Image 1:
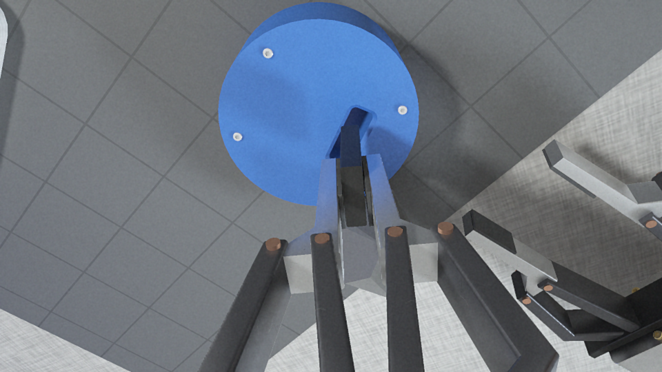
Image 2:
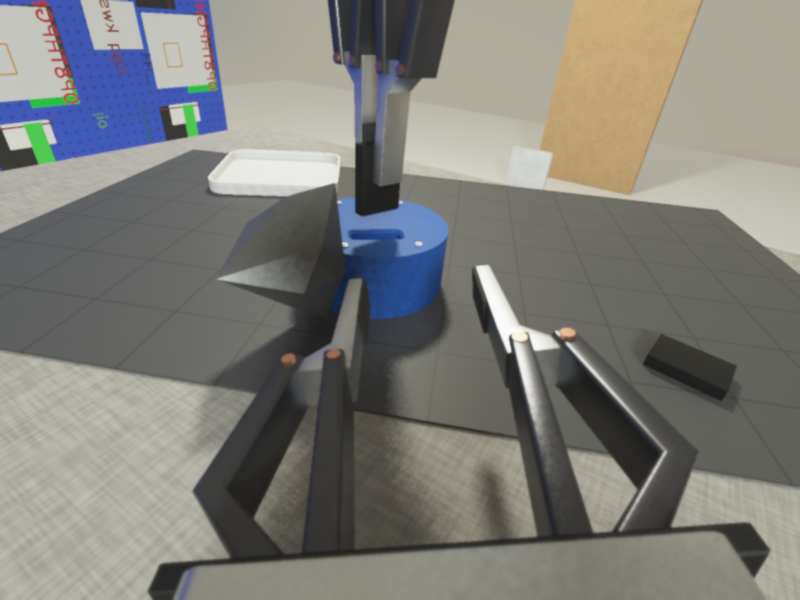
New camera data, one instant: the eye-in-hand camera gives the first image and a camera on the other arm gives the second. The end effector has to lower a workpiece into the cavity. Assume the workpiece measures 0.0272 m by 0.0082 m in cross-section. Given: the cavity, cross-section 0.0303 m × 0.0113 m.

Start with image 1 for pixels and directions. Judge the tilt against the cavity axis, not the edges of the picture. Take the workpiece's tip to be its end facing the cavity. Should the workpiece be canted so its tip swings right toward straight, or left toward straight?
Left
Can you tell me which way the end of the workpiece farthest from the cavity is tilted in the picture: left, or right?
Left
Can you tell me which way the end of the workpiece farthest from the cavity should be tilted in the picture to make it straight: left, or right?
Right
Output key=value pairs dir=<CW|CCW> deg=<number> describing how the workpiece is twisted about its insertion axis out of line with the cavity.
dir=CCW deg=30
